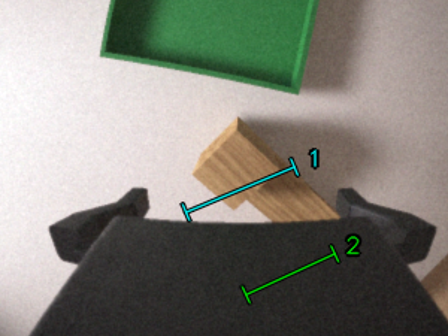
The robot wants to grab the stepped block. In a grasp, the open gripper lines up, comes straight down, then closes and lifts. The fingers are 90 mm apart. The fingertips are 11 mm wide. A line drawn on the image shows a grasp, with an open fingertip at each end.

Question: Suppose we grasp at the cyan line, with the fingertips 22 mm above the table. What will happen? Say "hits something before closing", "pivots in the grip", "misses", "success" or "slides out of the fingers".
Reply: slides out of the fingers
